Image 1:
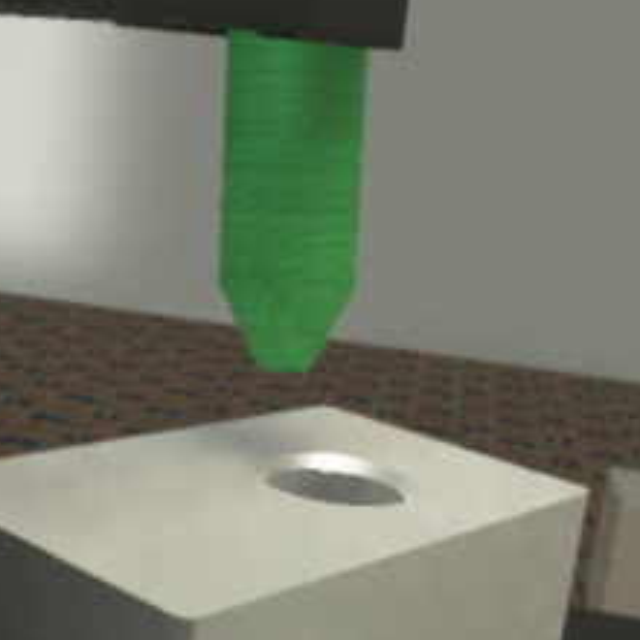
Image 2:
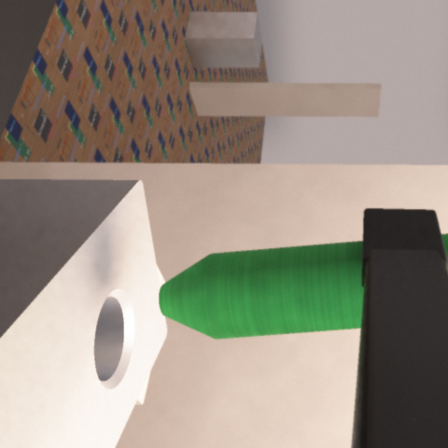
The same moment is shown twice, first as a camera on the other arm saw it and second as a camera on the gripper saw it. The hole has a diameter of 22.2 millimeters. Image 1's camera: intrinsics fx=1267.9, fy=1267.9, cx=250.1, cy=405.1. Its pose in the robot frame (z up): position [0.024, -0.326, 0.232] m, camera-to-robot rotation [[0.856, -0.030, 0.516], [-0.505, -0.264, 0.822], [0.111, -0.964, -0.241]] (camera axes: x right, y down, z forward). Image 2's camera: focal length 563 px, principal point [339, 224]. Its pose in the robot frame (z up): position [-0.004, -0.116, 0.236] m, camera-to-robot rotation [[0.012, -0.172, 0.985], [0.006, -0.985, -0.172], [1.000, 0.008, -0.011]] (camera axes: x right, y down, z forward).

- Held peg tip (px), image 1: [283, 367]
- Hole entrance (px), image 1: [336, 478]
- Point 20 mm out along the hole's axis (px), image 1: [352, 354]
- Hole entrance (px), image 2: [115, 338]
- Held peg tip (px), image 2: [164, 299]
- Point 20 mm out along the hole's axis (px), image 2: [190, 339]
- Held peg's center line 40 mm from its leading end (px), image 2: [320, 287]
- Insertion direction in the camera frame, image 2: [-1.00, -0.01, 0.01]
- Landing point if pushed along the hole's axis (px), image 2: [106, 299]
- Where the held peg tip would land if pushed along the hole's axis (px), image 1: [272, 456]
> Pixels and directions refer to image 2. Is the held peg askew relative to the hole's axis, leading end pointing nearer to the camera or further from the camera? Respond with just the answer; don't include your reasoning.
Further
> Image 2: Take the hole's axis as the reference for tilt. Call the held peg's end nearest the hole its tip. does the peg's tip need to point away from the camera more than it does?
no
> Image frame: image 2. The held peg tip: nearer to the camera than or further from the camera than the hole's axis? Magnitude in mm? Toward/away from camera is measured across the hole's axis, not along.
Nearer, 8.2 mm
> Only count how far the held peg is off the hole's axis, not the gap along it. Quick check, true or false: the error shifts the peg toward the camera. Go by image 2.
True
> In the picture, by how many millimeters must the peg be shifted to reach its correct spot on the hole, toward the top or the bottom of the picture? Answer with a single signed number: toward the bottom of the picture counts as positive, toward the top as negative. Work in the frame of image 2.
+10.0 mm
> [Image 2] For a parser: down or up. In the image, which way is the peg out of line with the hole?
up
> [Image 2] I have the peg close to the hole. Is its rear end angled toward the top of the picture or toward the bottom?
Top
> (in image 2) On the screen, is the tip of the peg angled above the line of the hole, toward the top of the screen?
No
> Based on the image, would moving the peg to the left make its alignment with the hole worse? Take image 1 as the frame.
Yes
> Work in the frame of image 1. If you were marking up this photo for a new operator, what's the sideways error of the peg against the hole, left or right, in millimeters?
Left, 10.5 mm
